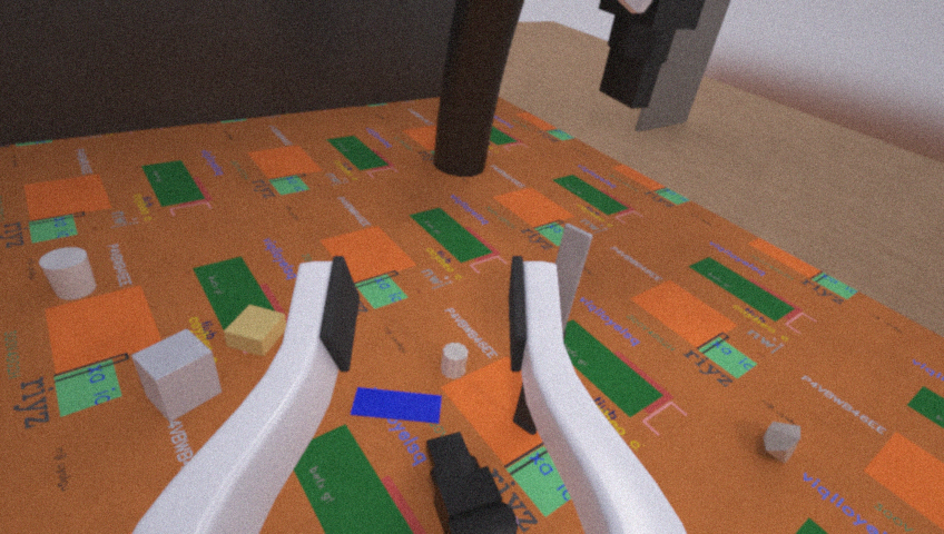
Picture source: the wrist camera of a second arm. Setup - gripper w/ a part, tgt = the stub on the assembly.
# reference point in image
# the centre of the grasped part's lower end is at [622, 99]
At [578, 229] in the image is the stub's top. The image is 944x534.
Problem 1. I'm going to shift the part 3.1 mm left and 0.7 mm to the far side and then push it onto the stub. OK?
No. Twist the part 24° counterclockwise, as seen from its rear end. Then make that move, and slide it straight on.
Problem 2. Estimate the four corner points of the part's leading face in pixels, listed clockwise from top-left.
[598, 90], [614, 89], [648, 107], [631, 109]
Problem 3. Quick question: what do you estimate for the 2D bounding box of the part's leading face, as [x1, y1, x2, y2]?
[598, 89, 648, 109]
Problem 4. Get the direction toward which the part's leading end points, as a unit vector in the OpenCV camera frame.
[-0.12, 0.80, 0.59]
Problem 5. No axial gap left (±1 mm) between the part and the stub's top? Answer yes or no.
No
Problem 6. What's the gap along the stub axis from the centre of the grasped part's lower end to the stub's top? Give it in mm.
68.2 mm
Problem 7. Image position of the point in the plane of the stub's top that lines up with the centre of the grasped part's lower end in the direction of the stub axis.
[584, 232]
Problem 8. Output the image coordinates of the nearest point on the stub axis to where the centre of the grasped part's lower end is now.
[615, 97]
